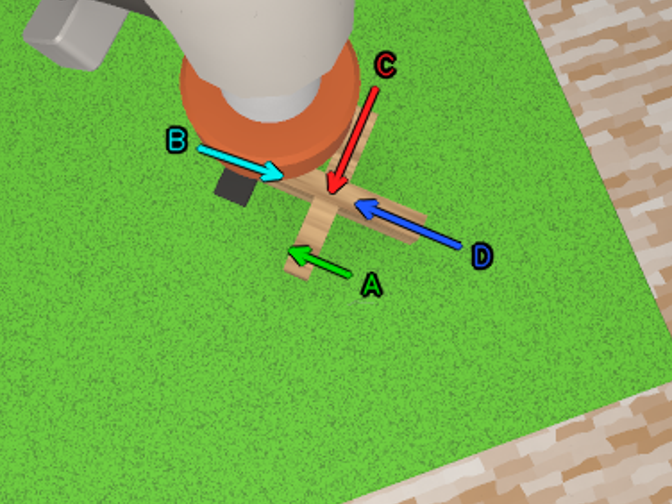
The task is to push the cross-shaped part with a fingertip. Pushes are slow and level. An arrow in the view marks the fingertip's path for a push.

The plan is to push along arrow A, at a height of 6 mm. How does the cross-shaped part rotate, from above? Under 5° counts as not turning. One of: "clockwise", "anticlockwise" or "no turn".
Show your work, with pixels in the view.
The push goes from [348, 275] to [292, 250].
In the view, it goes mostly left.
The center of mass is at [330, 193].
The push's line passes below the center of mass.
Pushing left, below the center of mass, turns it clockwise.
Answer: clockwise
